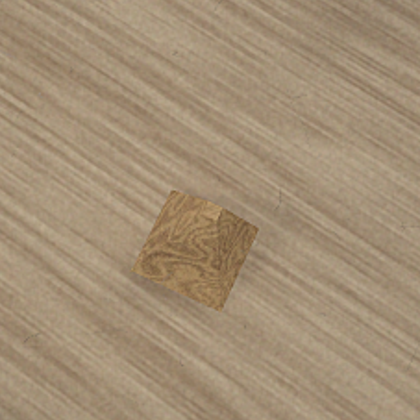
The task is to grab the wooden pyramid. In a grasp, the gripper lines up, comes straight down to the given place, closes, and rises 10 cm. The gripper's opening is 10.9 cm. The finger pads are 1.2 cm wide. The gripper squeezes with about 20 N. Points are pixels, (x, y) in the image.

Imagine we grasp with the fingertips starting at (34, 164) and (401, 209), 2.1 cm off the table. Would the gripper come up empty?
Yes
